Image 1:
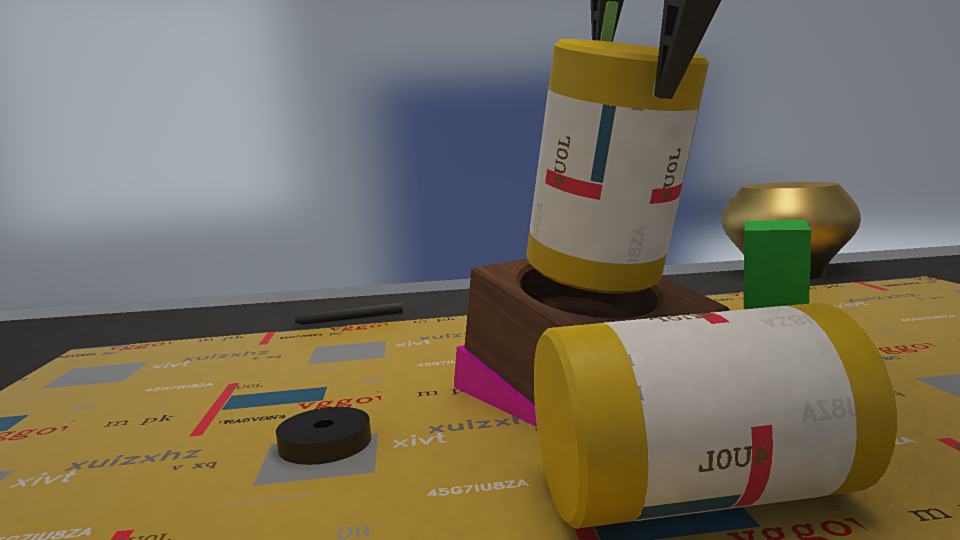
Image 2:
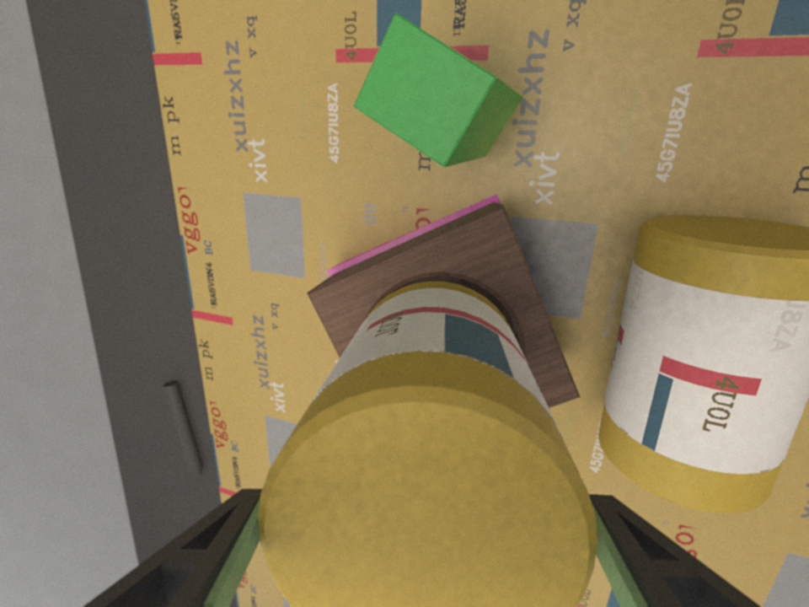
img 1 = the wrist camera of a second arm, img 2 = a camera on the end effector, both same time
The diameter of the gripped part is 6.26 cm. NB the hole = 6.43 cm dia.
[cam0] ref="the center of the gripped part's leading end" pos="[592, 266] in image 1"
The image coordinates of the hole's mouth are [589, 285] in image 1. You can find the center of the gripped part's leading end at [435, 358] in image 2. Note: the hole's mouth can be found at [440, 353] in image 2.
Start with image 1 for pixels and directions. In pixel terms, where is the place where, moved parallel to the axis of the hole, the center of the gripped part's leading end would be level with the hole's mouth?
[590, 283]

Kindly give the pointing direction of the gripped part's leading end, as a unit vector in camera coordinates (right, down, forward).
[-0.10, 0.92, 0.39]

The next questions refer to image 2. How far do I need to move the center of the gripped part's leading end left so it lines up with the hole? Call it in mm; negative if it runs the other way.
-1.9

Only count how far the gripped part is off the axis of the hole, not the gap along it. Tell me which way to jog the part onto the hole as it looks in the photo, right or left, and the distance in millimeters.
Right, 1.9 millimeters

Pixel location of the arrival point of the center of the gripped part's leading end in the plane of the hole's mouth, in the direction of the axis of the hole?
[435, 351]

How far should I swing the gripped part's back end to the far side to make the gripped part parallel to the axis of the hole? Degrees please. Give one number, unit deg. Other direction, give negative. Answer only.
+1

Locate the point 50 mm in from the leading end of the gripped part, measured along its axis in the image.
[430, 422]

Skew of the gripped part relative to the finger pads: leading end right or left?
Right

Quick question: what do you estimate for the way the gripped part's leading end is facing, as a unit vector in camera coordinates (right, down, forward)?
[0.09, -0.24, 0.97]

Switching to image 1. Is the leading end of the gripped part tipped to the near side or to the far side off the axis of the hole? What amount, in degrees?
Far side, 1°
